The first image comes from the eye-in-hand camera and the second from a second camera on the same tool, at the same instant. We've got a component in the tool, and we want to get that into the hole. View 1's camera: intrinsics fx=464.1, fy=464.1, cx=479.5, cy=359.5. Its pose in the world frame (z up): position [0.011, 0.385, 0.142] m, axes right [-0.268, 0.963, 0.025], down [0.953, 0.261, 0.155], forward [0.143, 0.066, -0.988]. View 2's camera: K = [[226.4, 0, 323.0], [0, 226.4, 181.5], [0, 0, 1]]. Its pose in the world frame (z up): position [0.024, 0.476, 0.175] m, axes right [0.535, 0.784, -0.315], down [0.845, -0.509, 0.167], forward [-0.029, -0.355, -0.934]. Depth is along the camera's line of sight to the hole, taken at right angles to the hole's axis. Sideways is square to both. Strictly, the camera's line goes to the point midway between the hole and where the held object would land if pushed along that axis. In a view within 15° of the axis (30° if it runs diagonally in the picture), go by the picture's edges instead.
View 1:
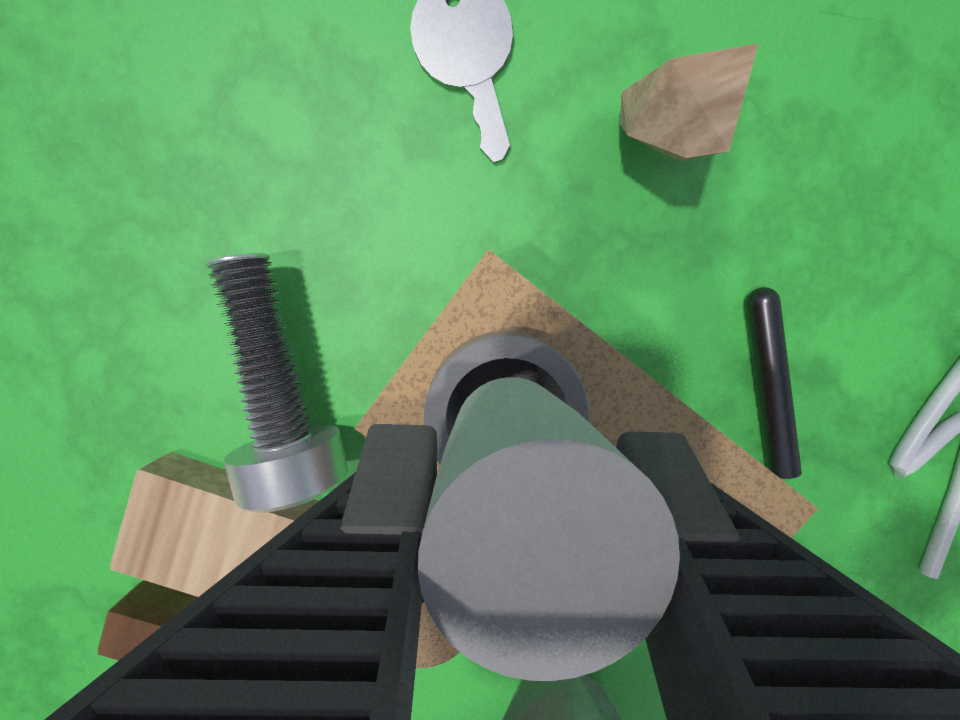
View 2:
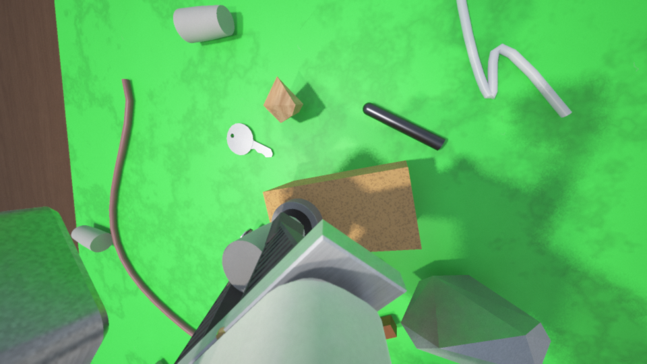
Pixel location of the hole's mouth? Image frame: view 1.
(507, 418)
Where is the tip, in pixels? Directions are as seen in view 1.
(510, 431)
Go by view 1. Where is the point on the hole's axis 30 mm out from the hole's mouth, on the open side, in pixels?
(526, 484)
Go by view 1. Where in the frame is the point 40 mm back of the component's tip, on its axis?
(549, 564)
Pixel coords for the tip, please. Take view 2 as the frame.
(289, 231)
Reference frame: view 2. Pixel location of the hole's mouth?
(294, 227)
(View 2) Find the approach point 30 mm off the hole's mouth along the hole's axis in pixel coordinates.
(267, 249)
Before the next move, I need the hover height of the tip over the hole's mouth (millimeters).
6.9 mm
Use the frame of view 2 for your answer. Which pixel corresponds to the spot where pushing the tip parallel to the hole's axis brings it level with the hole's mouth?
(294, 227)
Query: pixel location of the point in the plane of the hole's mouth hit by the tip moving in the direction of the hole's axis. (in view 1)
(507, 420)
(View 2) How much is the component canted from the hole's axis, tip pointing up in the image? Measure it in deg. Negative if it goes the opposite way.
0
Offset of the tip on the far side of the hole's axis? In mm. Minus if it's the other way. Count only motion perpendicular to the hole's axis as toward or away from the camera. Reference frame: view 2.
0.0
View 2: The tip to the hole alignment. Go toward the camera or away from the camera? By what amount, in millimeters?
0.0 mm
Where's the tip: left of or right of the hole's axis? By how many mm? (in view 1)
left, 0.1 mm
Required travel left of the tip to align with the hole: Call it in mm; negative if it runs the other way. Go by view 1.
-0.1
